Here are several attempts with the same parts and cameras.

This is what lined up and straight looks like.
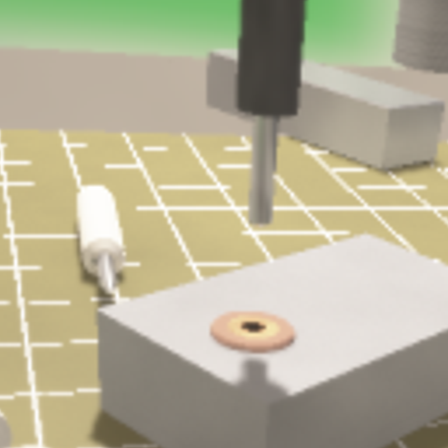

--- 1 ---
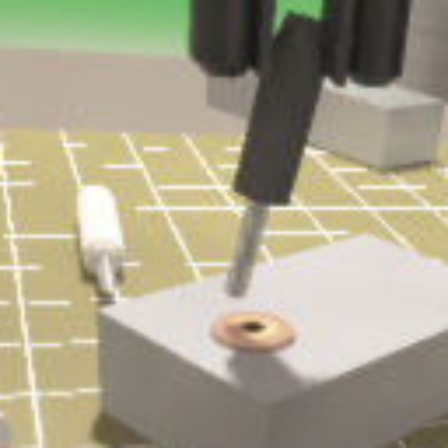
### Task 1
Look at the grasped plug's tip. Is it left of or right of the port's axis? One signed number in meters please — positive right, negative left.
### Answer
-0.004

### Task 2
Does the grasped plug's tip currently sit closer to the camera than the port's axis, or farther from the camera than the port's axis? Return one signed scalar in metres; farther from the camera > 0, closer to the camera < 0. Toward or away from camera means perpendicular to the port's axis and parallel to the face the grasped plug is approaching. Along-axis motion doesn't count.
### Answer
0.002
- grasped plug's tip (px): (234, 295)

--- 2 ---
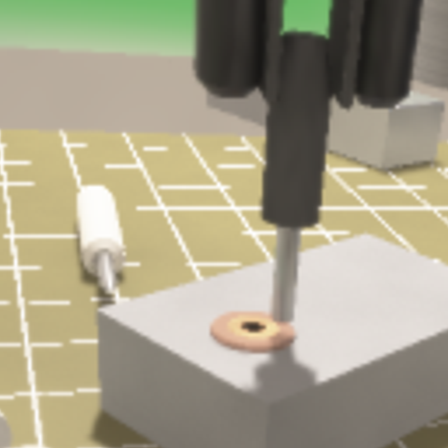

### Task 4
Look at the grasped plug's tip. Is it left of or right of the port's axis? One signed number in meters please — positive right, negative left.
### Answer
0.005

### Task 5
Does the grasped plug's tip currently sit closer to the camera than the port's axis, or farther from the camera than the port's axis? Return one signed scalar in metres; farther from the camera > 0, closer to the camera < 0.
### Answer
-0.002
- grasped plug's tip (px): (281, 320)

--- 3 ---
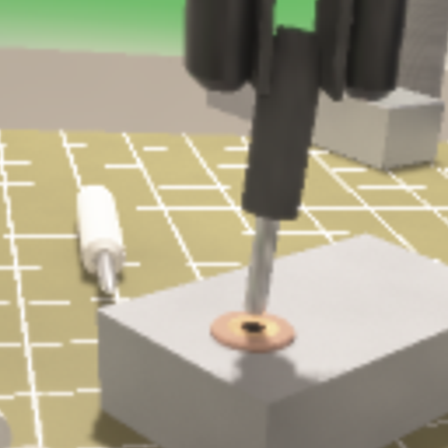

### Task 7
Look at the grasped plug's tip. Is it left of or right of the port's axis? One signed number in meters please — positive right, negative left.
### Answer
0.000

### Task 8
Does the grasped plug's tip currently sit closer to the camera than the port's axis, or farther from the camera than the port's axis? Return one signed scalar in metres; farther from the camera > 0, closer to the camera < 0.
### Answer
0.000
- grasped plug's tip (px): (253, 313)

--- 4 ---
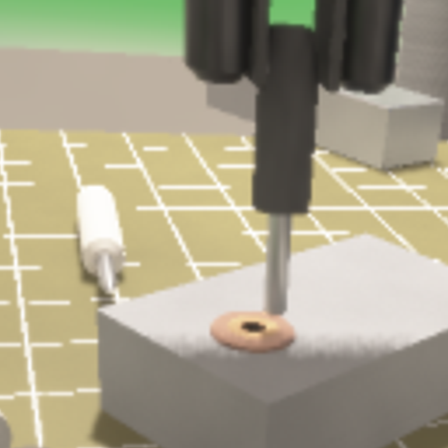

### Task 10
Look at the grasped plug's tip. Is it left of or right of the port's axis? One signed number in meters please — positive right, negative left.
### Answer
0.004

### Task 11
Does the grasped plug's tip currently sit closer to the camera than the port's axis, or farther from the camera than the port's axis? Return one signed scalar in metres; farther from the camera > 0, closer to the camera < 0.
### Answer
0.000
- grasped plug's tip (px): (274, 314)

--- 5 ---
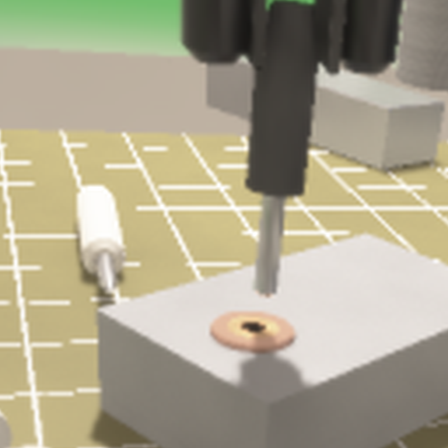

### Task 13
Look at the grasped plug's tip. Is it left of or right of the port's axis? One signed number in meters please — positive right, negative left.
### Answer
0.002

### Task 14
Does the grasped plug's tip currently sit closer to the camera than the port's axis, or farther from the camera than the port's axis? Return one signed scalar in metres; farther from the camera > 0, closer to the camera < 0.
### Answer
0.001
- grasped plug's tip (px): (265, 293)

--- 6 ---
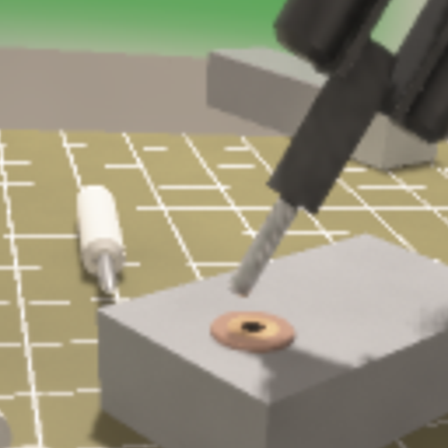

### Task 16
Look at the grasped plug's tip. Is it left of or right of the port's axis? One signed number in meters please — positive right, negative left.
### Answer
-0.003

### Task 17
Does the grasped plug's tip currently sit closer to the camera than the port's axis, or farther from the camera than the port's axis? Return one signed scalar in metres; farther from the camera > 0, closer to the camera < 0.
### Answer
0.000
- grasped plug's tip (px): (236, 293)

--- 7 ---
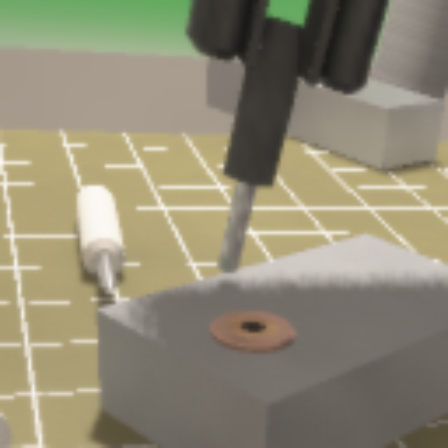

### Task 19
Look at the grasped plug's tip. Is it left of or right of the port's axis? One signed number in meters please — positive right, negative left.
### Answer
-0.005

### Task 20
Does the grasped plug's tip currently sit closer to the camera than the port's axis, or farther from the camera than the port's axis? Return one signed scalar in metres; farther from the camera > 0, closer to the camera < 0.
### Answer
0.023
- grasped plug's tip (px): (226, 270)
